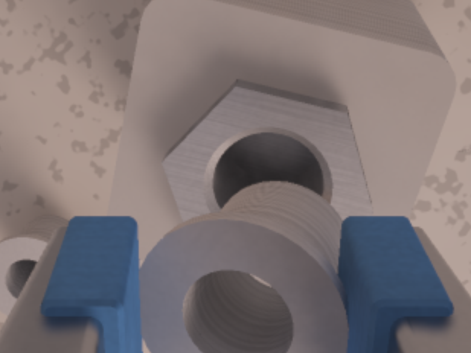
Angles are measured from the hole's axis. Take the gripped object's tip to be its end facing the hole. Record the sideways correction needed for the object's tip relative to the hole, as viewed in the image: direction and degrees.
Left, 13°

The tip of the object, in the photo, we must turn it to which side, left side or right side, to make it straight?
left

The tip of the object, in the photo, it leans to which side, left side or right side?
right

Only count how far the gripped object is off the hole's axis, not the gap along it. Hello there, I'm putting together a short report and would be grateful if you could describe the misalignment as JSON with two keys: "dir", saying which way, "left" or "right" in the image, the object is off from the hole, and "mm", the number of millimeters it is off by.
{"dir": "right", "mm": 3}

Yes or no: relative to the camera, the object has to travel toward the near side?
No
